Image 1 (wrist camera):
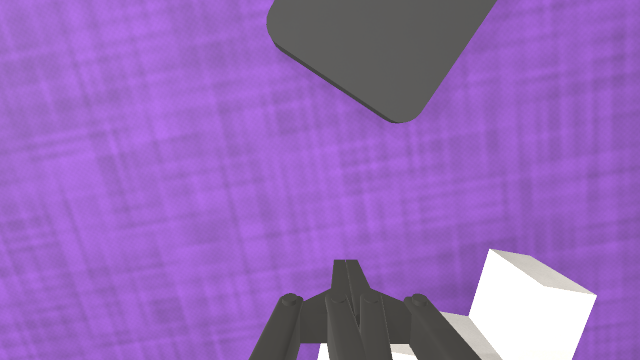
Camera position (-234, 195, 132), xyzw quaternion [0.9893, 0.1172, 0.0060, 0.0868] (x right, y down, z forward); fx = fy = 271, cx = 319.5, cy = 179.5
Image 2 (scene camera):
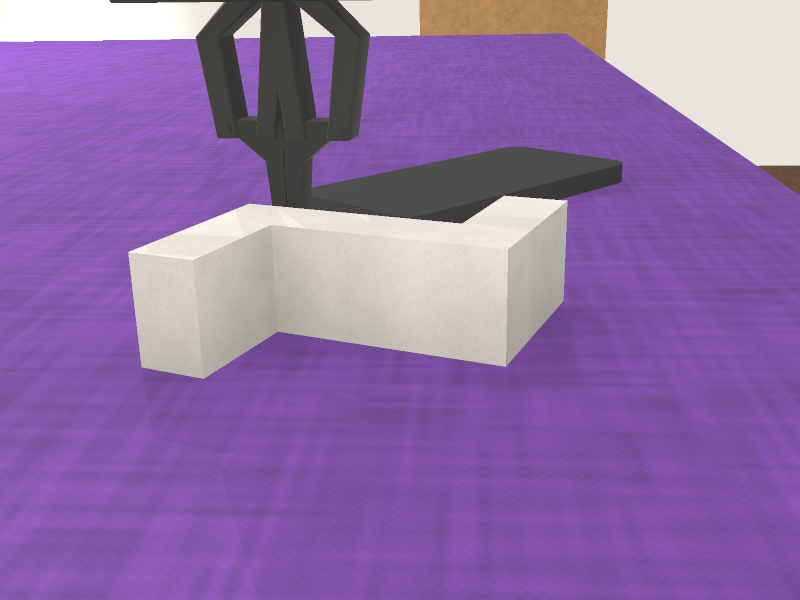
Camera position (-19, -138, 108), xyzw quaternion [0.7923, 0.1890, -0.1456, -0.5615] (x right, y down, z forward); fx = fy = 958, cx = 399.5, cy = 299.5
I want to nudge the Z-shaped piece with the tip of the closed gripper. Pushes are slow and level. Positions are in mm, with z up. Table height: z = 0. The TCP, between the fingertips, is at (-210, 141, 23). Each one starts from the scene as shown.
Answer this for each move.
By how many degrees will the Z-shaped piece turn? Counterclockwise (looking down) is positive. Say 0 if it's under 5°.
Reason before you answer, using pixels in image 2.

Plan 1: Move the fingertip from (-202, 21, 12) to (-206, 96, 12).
Center of mass: (367, 278)
Path: (59, 370) to (227, 284)
Looking along the push, its line passes 47 mm left of the center of mass.
Pushing on the left turns it clockwise.
Answer: -25

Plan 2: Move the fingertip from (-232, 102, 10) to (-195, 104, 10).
Center of mass: (367, 278)
Path: (178, 275) to (273, 287)
The line of the push goes through the center of mass.
That leaves almost no lever to turn it.
Answer: 0

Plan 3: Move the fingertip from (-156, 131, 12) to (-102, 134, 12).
Center of mass: (367, 278)
Path: (417, 273) to (576, 292)
Looking along the push, its line passes 25 mm left of the center of mass.
Pushing on the left turns it clockwise.
Answer: -18

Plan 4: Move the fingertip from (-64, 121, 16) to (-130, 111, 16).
Center of mass: (367, 278)
Path: (695, 313) to (461, 292)
The line of the push goes through the center of mass.
That leaves almost no lever to turn it.
Answer: 0

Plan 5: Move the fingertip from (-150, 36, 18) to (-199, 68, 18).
Center of mass: (367, 278)
Path: (259, 361) to (188, 294)
Looking along the push, its line passes 53 mm left of the center of mass.
Pushing on the left turns it clockwise.
Answer: -17

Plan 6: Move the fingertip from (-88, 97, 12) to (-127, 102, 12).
Center of mass: (367, 278)
Path: (585, 339) to (461, 313)
The line of the push goes through the center of mass.
That leaves almost no lever to turn it.
Answer: 0

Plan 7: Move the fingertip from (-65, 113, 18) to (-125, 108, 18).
Center of mass: (367, 278)
Path: (686, 315) to (476, 291)
Looking along the push, its line passes 1 mm left of the center of mass.
That leaves almost no lever to turn it.
Answer: 0

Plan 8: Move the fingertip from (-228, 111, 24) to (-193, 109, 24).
Center of mass: (367, 278)
Path: (201, 231) to (281, 244)
The line of the push goes through the center of mass.
That leaves almost no lever to turn it.
Answer: 0
